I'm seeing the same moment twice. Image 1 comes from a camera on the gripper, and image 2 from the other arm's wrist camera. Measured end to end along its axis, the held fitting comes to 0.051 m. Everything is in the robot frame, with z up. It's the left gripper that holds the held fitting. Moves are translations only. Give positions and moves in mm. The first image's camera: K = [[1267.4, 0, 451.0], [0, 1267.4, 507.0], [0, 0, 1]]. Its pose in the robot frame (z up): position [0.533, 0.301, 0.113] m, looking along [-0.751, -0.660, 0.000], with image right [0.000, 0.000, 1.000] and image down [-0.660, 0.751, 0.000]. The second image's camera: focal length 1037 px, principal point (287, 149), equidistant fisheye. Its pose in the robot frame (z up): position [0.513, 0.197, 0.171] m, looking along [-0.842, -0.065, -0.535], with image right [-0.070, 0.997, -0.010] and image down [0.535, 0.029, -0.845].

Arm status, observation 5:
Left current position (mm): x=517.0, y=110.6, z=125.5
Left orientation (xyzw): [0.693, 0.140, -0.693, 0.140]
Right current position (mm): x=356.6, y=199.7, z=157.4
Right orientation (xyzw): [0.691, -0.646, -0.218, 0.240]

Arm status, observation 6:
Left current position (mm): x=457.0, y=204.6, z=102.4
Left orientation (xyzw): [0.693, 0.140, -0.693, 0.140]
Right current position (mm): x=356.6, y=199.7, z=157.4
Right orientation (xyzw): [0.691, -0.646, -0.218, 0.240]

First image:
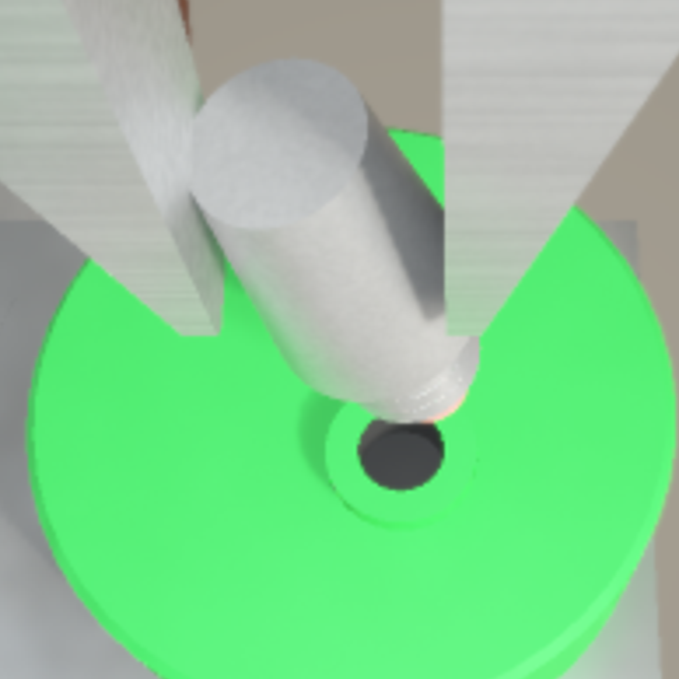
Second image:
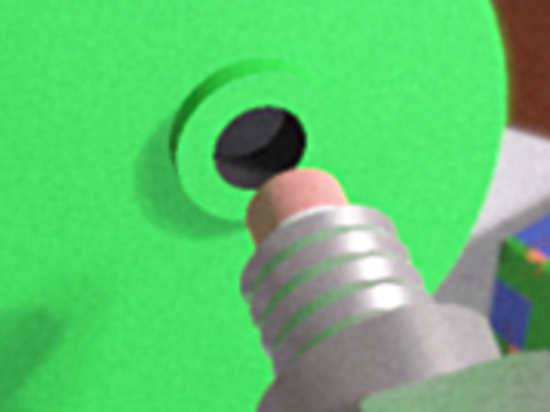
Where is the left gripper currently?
x=457.0, y=204.6, z=102.4
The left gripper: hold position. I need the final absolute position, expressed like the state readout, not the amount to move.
x=457.0, y=204.6, z=102.4
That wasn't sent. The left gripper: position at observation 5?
x=517.0, y=110.6, z=125.5
